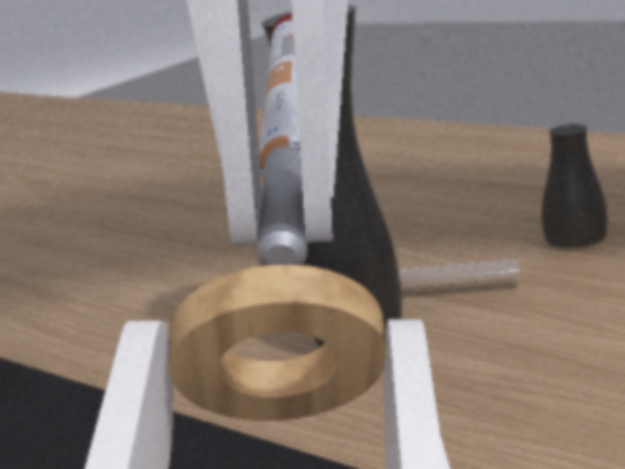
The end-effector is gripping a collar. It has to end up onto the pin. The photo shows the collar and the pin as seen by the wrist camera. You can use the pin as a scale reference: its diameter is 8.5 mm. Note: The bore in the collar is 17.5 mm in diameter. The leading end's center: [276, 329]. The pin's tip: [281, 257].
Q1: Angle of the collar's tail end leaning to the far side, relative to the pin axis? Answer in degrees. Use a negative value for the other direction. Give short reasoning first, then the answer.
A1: Leading end at [276, 329]
10 mm back along its center line: [280, 386]
If it were straight, that would be at [274, 365]
The difference has a component of 24.7 px to the far side
At about 5.92 px/mm, that's 24.7 / 5.92 = 4.2 mm
Its tail end leans asin(4.2 / 10) = 25° that way, so its leading end points to the near side
Answer: 25
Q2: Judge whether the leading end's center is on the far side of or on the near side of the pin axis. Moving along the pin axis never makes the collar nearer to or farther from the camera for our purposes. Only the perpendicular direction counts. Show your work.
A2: Leading end at [276, 329], pin at [281, 257]
Gap along the axis ≈ 27.2 mm
Pushed straight on, it lands at [280, 248]
Its miss has a component of 9.2 px to the near side
Scale that way ≈ 5.24 px/mm
Offset = 9.2 / 5.24 = 1.8 mm
Answer: near side
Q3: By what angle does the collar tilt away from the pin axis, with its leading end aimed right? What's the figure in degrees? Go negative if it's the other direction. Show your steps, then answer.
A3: Leading end at [276, 329]
10 mm back along its center line: [280, 386]
If it were straight, that would be at [274, 365]
The difference has a component of 7.6 px right
At about 7.04 px/mm, that's 7.6 / 7.04 = 1.1 mm
Its tail end leans asin(1.1 / 10) = 6° that way, so its leading end points left
Answer: -6
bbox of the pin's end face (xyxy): [266, 244, 296, 271]
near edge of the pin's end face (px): [282, 244]
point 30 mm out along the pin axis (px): [276, 349]
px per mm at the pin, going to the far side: 5.2
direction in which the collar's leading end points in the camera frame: [-0.08, -0.80, 0.59]
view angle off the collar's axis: 56 degrees
